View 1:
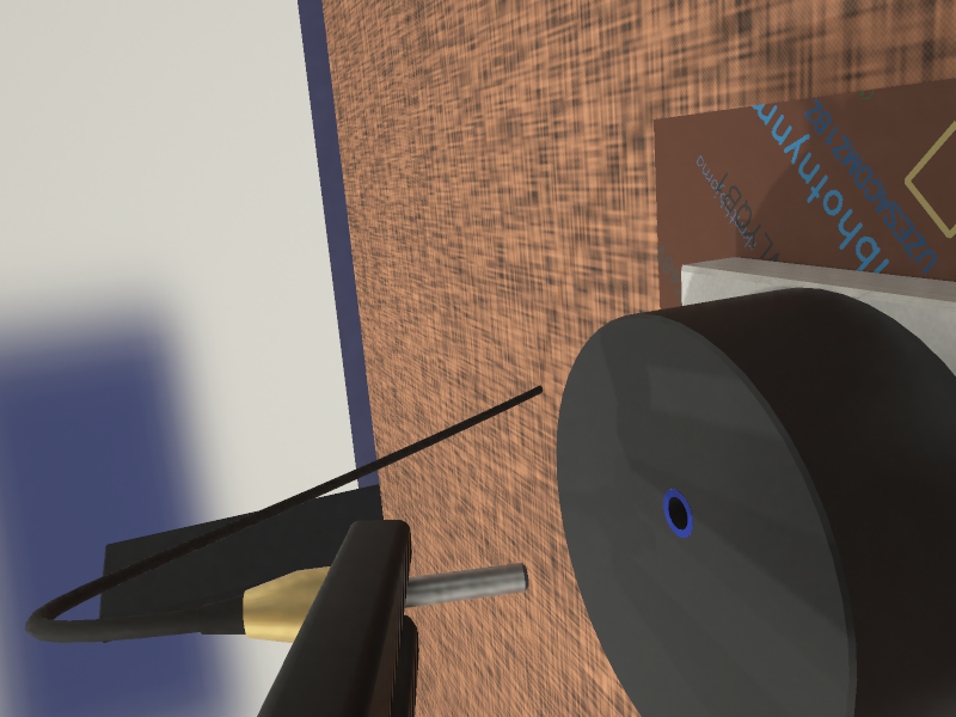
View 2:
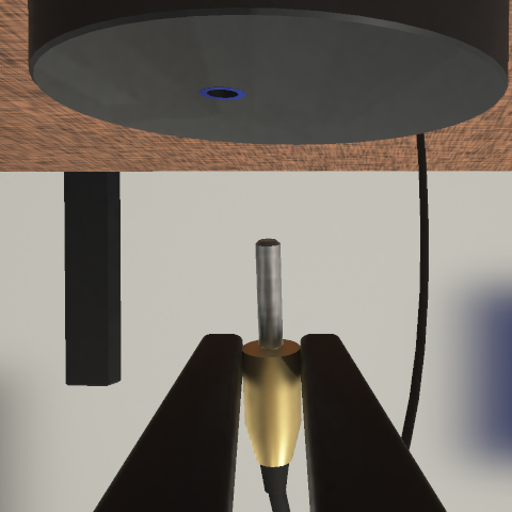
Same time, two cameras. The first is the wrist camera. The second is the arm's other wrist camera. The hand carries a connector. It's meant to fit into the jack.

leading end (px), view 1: (526, 576)
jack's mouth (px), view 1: (678, 513)
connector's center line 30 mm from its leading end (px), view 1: (309, 605)
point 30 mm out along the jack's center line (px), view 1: (482, 566)
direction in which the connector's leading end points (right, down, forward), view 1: [0.99, -0.11, 0.10]
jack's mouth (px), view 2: (222, 93)
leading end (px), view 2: (267, 240)
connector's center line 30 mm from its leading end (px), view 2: (273, 414)
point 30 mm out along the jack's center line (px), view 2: (222, 292)
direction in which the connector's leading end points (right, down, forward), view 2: [0.00, -0.96, -0.29]
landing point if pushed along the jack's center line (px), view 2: (267, 102)
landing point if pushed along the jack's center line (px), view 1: (659, 539)

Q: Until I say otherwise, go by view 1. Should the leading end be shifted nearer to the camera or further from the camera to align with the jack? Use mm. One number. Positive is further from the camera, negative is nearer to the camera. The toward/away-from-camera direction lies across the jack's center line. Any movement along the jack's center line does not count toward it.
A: -7.5

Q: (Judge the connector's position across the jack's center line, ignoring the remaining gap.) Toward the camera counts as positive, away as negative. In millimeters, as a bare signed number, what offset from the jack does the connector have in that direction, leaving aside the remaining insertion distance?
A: -7.5

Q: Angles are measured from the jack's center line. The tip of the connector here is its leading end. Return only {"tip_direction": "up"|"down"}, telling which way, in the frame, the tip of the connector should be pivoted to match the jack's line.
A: {"tip_direction": "up"}

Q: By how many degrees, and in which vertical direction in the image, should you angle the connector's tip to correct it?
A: 7.5° up

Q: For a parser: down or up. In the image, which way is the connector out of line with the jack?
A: down

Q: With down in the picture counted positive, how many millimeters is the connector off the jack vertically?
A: 2.9 mm

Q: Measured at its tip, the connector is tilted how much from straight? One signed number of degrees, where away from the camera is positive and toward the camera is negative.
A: -12.9°

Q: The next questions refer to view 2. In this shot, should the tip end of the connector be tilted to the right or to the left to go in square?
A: It should be tilted to the right.

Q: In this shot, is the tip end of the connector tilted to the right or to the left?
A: It's tilted to the left.

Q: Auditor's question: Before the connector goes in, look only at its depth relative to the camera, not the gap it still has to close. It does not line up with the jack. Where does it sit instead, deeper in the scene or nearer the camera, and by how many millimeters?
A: Deeper in the scene, 4.0 mm

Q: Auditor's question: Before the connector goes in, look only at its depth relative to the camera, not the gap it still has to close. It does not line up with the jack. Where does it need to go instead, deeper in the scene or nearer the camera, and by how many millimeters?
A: Nearer the camera, 4.0 mm

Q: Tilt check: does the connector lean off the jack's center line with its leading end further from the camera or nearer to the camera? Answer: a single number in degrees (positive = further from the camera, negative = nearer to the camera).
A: -14.7

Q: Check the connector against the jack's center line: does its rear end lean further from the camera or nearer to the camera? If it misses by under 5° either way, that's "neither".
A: further
